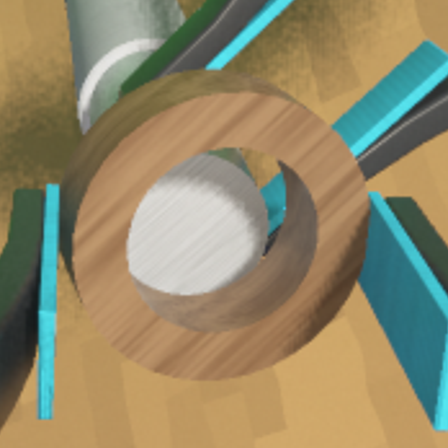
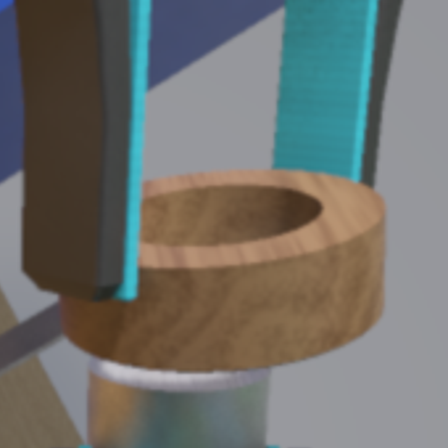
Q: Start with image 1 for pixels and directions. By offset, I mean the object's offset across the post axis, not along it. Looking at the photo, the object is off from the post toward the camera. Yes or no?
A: Yes

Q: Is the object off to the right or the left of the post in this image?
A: The right

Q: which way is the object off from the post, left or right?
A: right

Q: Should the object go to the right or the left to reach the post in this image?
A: The left

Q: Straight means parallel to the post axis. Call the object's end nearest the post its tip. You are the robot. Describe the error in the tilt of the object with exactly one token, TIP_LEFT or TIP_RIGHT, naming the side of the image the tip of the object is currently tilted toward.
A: TIP_LEFT

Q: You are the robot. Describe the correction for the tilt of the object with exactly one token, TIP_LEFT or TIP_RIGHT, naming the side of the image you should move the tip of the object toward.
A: TIP_RIGHT
